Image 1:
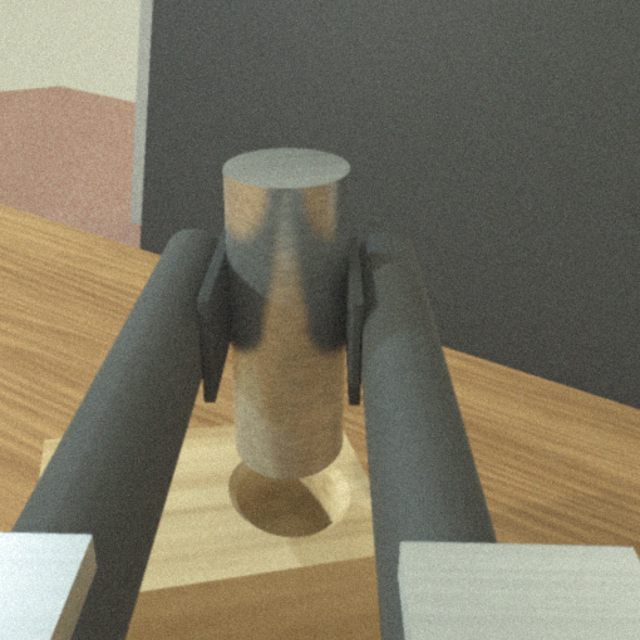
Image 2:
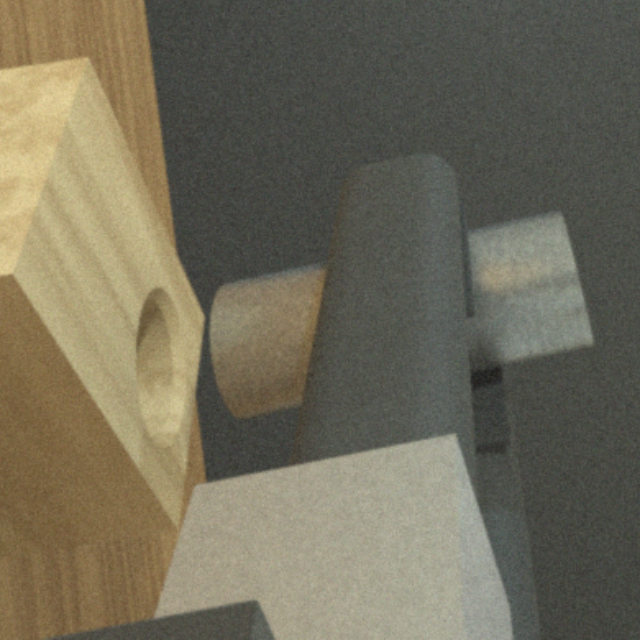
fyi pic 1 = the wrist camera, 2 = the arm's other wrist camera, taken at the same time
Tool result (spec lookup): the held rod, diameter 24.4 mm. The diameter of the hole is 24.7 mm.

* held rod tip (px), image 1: (289, 438)
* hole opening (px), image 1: (289, 488)
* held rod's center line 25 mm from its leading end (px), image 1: (288, 343)
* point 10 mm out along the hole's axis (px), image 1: (294, 452)
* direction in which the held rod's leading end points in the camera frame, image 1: [-0.01, 0.94, 0.35]
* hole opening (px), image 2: (162, 364)
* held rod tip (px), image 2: (236, 349)
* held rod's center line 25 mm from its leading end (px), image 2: (364, 322)
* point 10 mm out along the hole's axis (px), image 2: (215, 356)
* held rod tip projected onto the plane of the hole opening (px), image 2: (159, 361)
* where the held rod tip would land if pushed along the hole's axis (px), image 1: (282, 490)
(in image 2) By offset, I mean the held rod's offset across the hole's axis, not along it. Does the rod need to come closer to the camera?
No.
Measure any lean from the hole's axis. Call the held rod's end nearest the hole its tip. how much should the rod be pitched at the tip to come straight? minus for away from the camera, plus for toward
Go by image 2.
+7°
